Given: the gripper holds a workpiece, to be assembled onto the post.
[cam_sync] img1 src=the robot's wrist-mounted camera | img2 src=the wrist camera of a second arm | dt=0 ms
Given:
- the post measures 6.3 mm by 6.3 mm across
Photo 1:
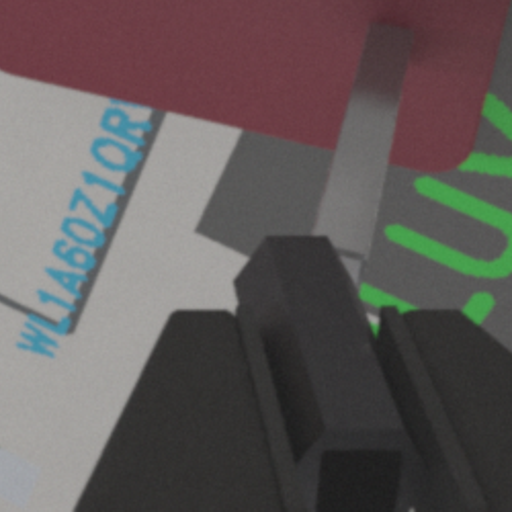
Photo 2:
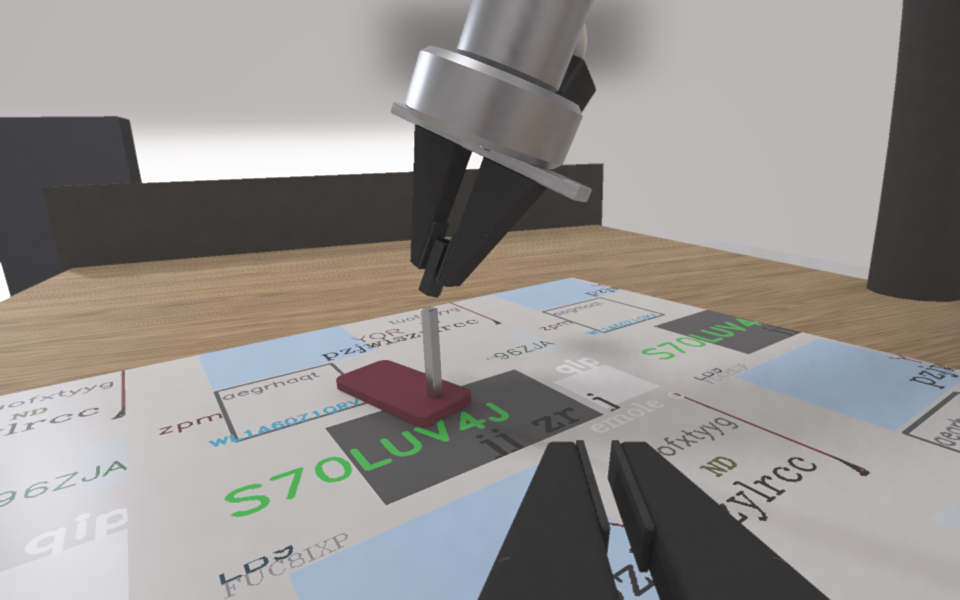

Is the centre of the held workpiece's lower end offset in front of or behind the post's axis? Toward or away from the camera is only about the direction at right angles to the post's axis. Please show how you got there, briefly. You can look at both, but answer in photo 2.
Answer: Photo 2: leading end at (429, 292), post at (429, 308)
Photo 1: leading end at (292, 279), post at (333, 272)
Let g be the gap along the axis, d the offset away from photo 2's camera, and s the offset to the right in photo 2
s ≈ 0.6 mm
In photo 2 it looks 8.3 mm out along the axis: 0.96 g + 0.28 d = 8.3
In photo 1 it looks -3.9 mm across the axis (right is positive): -0.77 d + 0.64 s = -3.9
Solving: g = 7.0 mm, d = 5.6 mm
Final answer: behind

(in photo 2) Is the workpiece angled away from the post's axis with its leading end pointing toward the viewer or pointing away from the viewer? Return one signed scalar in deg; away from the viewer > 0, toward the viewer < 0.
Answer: 8

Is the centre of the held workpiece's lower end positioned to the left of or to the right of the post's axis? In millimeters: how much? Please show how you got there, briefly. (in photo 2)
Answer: Leading end at (429, 292), post at (429, 308)
Gap along the axis ≈ 7.0 mm
Pushed straight on, it lands at (430, 305)
Its miss has a component of 1.2 px to the right
Scale that way ≈ 1.95 px/mm
Offset = 1.2 / 1.95 = 0.6 mm
Final answer: 0.6 mm right

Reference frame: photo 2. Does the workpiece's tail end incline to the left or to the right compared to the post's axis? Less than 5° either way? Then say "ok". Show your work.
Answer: Leading end at (429, 292)
20 mm back along its center line: (442, 257)
If it were straight, that would be at (427, 254)
The difference has a component of 14.6 px to the right
At about 1.98 px/mm, that's 14.6 / 1.98 = 7.4 mm
Its tail end leans asin(7.4 / 20) = 22° that way, so its leading end points to the left
Final answer: right

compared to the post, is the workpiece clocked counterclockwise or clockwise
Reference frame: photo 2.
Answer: counterclockwise

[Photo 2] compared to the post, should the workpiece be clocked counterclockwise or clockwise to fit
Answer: clockwise
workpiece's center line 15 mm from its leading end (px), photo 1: (323, 374)
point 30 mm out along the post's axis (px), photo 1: (280, 497)
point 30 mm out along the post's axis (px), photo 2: (425, 250)
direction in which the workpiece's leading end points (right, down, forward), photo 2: [-0.35, 0.87, 0.34]
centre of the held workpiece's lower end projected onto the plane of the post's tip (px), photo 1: (304, 235)
